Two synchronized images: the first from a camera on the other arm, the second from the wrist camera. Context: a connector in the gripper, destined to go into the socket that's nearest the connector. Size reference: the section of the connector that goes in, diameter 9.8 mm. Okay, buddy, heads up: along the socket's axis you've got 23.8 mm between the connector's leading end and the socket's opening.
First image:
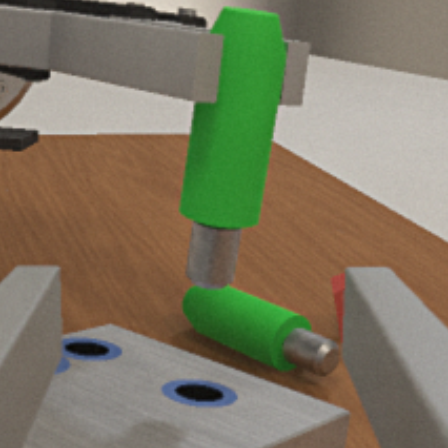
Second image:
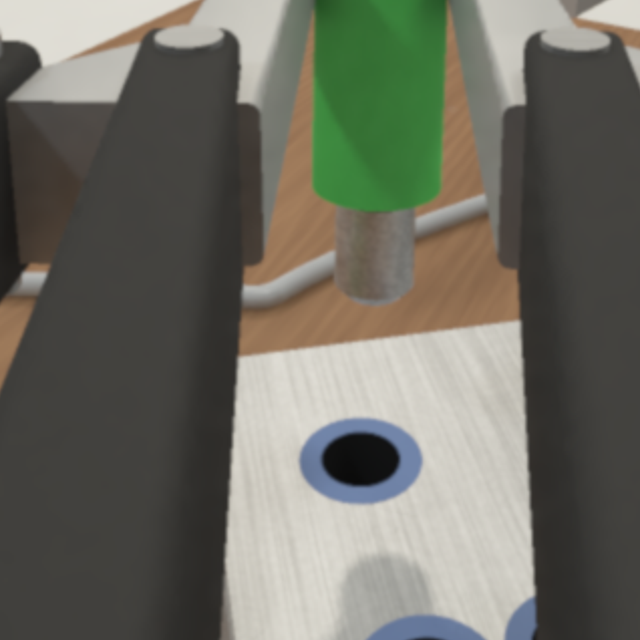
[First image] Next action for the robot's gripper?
Swing the connector's rear end 4° away from the viewer, pivoting on its tip. Shift the connector 0.8 mm to the right and 1.5 mm away from the viewer. Then push it straight in.
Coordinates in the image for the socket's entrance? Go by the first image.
[199, 392]
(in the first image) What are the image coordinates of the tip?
[208, 283]
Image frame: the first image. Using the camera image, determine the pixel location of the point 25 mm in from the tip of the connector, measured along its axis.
[227, 160]
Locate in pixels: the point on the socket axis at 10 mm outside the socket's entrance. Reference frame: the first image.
[204, 347]
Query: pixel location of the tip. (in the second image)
[373, 291]
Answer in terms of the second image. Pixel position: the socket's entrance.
[360, 458]
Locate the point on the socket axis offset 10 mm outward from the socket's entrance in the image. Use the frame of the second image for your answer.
[360, 391]
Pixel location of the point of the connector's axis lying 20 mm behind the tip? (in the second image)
[377, 137]
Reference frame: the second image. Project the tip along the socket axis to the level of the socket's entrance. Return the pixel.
[373, 455]
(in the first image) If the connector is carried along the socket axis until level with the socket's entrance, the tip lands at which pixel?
[195, 395]
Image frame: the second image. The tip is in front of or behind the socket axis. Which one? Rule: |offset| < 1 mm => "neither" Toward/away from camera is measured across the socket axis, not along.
neither
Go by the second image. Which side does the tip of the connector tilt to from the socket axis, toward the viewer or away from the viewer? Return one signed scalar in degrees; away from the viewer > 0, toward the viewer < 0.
-4
